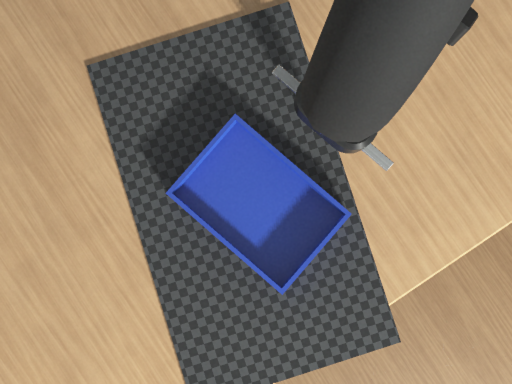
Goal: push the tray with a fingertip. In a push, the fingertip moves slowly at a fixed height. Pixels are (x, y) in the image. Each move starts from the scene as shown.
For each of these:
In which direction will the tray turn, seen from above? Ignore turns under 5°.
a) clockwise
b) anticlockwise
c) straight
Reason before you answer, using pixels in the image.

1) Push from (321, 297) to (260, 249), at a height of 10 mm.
Center of mass: (258, 204)
Looking along the push, its line passes 33 mm left of the center of mass.
Pushing on the left turns it clockwise.
Answer: a

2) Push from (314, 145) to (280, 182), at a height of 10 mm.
Center of mass: (258, 204)
Looking along the push, its line passes 1 mm left of the center of mass.
That leaves almost no lever to turn it.
Answer: c

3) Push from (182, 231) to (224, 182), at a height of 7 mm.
Center of mass: (258, 204)
Looking along the push, its line passes 38 mm left of the center of mass.
Pushing on the left turns it clockwise.
Answer: a
